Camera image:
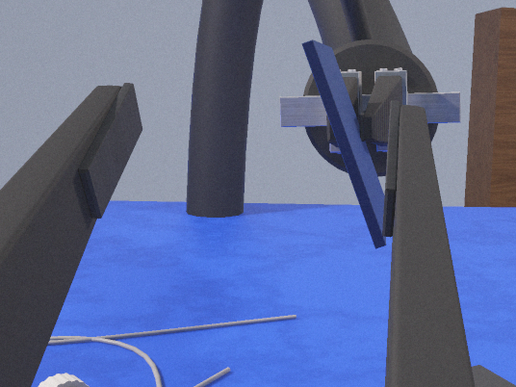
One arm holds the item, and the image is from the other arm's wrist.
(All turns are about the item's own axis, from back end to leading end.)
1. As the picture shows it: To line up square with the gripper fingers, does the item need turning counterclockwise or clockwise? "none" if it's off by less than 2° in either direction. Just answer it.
clockwise
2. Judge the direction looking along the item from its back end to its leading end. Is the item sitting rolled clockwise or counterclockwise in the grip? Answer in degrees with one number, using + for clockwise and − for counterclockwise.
18
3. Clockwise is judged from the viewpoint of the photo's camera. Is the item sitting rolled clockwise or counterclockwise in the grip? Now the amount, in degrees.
counterclockwise, 18°
